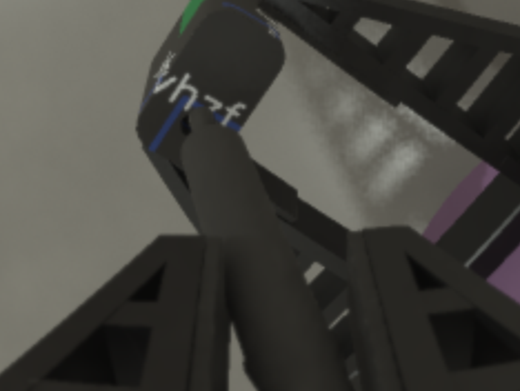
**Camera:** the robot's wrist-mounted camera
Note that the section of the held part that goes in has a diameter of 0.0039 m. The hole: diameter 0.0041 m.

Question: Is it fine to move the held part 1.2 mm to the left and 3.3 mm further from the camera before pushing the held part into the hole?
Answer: No. Swing the held part's tail end 10 degrees to the left and 2 degrees nearer to the camera, pivoting on its leading end. Then make that move, and slide it straight in.
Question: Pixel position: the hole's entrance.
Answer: [193, 126]
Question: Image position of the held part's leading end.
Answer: [201, 117]
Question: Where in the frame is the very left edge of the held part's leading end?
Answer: [188, 117]
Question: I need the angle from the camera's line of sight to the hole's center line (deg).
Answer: 26 degrees
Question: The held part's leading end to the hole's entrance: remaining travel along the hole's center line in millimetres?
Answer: 3.6 mm
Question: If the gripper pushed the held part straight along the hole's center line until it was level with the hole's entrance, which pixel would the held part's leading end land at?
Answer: [201, 107]
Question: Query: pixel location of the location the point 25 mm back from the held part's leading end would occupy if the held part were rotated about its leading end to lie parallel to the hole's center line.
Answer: [198, 204]
